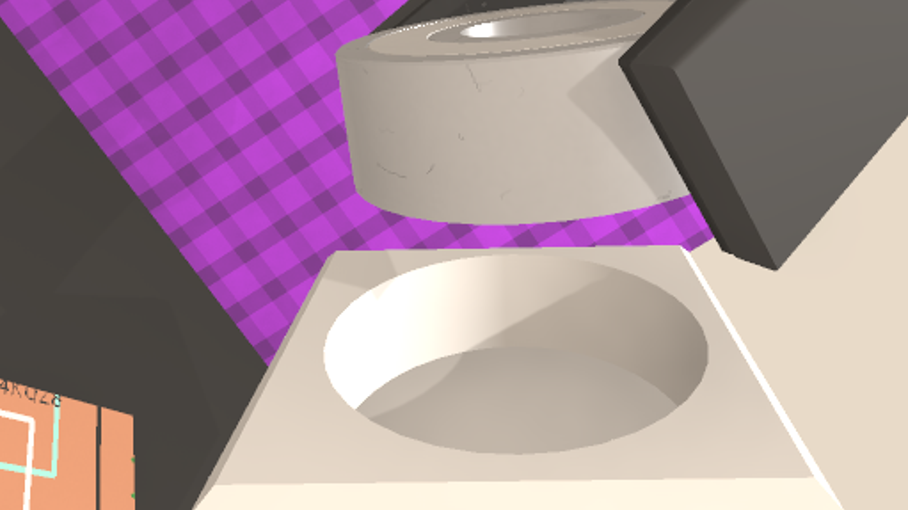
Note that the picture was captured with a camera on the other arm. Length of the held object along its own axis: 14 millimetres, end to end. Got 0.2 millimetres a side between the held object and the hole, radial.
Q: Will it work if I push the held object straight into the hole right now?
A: Not yet. Tilt the held object's tail end 5 deg to the right, pivoting on its leading end. Move the held object 4.0 mm to the left. Then push it straight in.
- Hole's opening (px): (514, 330)
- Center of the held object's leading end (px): (548, 150)
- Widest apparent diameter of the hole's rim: 382 px
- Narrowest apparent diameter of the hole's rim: 198 px
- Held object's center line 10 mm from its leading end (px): (538, 58)
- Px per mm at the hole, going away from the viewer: 4.6
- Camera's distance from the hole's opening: 9.0 cm
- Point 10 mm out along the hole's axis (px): (512, 244)
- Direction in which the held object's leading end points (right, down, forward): [0.11, 0.98, 0.16]
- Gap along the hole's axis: 20.5 mm
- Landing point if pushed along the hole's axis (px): (550, 330)
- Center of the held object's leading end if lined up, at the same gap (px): (511, 151)
